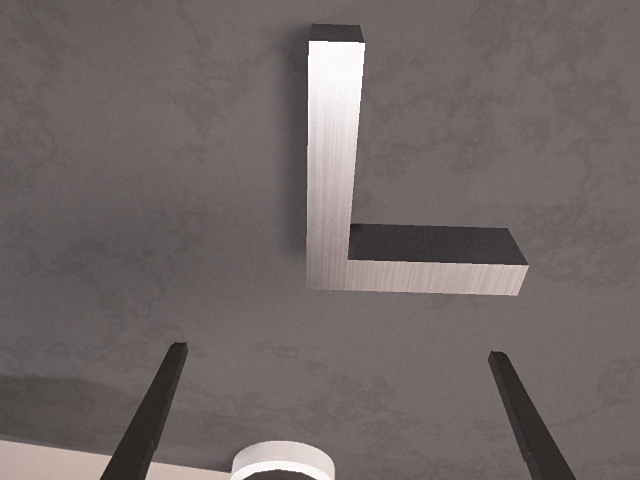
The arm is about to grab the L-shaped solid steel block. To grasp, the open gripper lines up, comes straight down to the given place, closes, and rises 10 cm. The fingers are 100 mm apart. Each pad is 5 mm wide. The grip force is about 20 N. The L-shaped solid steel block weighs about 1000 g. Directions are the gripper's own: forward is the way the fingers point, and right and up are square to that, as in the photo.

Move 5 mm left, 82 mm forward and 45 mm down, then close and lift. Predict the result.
The fingers miss it, and close on air.
